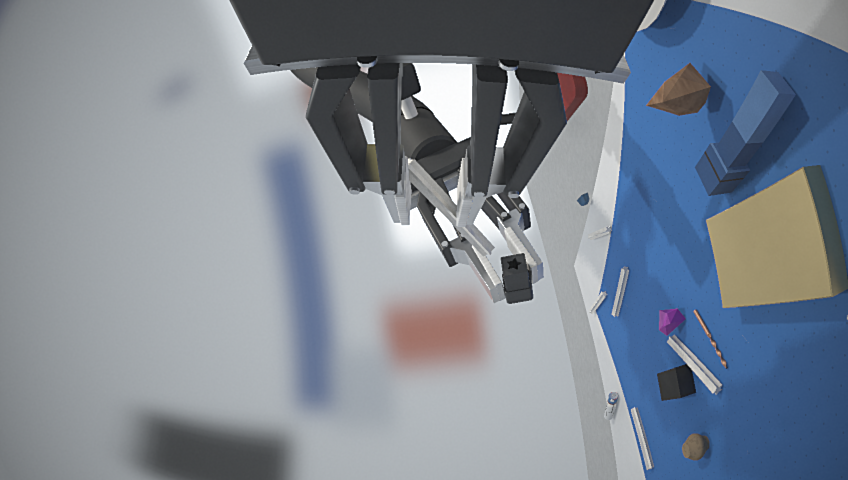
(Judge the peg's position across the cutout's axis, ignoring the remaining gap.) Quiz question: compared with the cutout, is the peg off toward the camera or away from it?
Away from it
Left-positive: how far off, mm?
13.6 mm
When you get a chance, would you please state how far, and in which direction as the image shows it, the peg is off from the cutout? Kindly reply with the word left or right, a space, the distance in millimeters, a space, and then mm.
left 13.6 mm
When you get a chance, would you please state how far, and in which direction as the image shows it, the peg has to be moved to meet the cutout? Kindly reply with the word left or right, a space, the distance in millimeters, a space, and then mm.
right 13.6 mm
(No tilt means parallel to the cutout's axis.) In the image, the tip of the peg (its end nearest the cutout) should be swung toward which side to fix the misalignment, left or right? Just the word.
left
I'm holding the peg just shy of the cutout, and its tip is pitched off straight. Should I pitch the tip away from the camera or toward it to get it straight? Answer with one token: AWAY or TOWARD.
AWAY
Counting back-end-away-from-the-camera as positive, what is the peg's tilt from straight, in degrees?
1.7 degrees
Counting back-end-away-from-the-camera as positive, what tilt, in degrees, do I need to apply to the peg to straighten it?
-1.7 degrees
